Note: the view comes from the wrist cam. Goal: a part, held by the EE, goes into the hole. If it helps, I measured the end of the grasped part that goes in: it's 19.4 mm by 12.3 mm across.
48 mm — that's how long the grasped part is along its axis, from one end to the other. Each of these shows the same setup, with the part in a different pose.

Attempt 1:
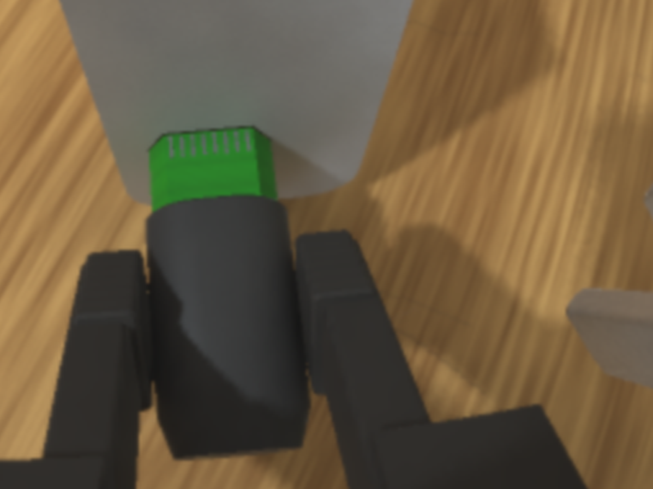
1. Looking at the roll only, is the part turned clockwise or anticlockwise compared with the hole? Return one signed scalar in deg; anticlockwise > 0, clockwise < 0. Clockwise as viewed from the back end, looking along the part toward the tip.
0

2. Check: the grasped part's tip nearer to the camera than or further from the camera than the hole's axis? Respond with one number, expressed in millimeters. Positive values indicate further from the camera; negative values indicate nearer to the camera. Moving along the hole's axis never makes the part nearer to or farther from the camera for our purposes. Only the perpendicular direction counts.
0.0

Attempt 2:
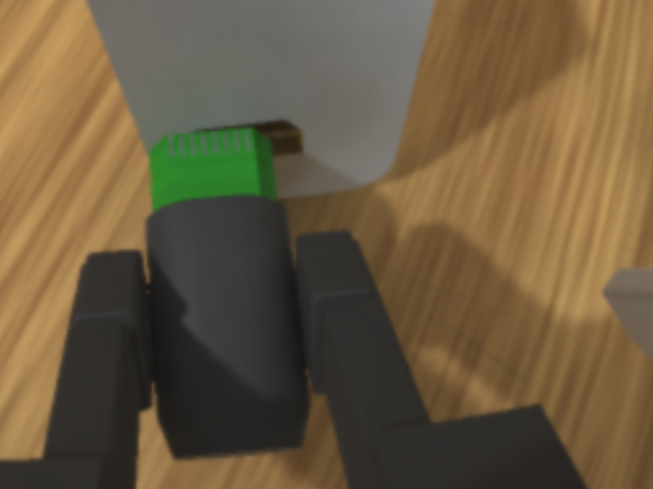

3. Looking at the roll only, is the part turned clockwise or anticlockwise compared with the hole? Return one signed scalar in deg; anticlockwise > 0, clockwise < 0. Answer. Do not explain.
-4

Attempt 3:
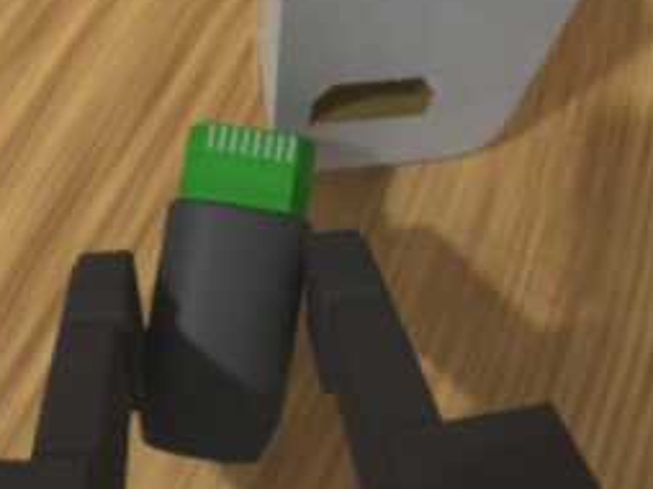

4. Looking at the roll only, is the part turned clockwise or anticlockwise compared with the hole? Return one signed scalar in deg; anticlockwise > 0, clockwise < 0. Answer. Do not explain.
0

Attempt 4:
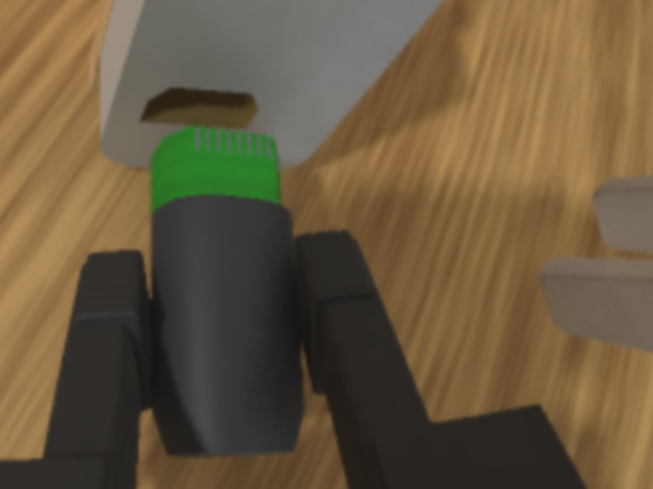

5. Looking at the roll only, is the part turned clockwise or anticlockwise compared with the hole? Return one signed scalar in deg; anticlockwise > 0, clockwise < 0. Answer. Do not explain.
-4

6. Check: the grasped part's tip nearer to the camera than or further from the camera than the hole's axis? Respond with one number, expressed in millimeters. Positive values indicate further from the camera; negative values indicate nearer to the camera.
-4.4

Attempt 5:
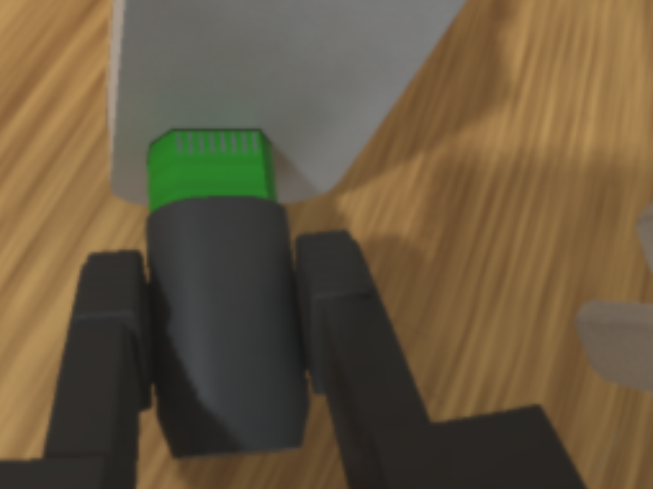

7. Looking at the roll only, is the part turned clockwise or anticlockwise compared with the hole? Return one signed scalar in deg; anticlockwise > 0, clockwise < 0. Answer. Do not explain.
0

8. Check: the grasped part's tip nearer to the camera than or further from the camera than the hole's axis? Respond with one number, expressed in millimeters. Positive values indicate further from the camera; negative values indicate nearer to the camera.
0.0

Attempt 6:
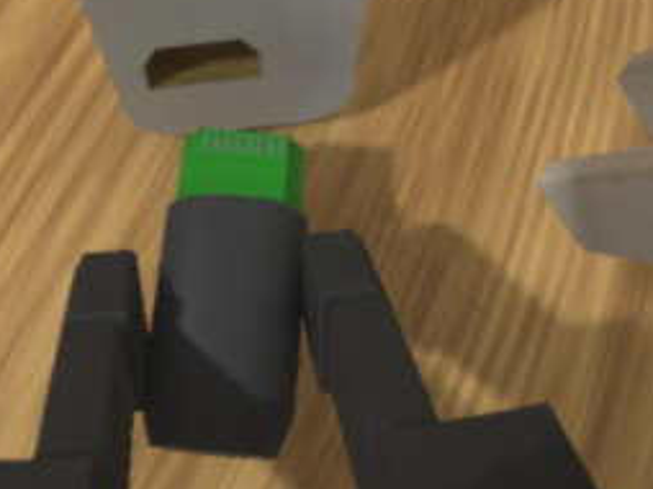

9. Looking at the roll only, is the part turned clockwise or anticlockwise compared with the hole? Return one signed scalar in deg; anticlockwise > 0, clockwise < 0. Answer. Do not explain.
-3

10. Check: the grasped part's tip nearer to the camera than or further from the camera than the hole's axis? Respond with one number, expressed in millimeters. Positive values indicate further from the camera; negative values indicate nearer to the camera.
+2.6
